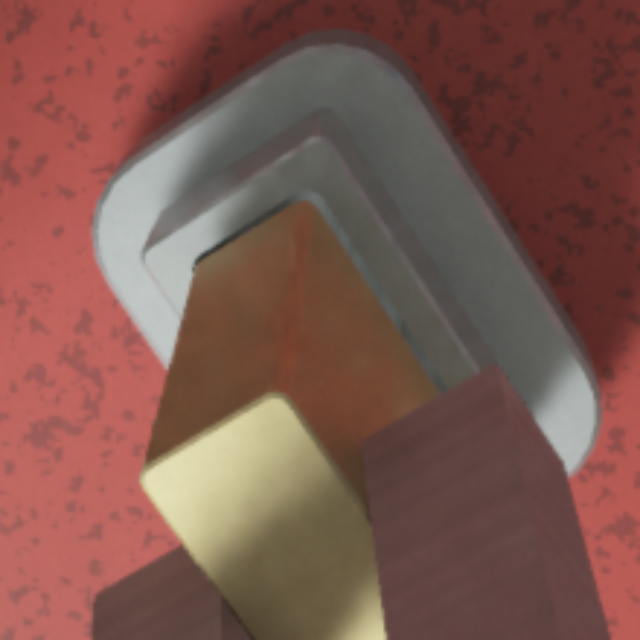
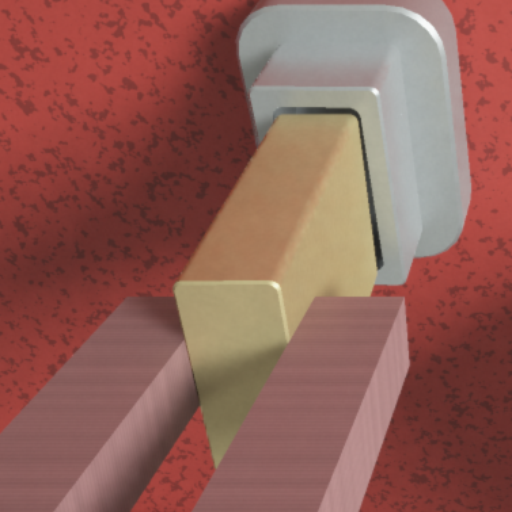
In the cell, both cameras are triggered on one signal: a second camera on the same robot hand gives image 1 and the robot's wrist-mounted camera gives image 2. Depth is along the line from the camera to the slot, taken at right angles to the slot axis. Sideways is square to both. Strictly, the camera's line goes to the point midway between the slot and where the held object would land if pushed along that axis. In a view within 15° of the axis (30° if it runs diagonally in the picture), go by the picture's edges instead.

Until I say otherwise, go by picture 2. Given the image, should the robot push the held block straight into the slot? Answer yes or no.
No. Tilt the held block's rear end 5° farther from the camera, pivoting on its tip. Then guide it straight in.
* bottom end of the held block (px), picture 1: (339, 367)
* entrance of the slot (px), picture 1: (342, 365)
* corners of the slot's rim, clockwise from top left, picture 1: (184, 264), (312, 182), (497, 465), (371, 540)
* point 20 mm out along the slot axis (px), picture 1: (334, 440)
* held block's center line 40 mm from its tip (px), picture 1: (322, 581)
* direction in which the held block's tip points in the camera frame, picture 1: [0.09, -0.42, 0.90]
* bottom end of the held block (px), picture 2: (328, 199)
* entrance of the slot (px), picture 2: (330, 192)
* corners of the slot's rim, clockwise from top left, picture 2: (270, 106), (359, 107), (384, 271), (304, 270)
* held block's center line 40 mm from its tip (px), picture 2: (250, 372)
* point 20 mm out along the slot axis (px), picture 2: (291, 276)
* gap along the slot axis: 1.3 mm
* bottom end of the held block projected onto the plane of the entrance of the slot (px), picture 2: (330, 194)
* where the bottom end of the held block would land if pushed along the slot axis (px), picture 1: (340, 362)
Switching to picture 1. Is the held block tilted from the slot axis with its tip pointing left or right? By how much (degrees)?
left, 1°
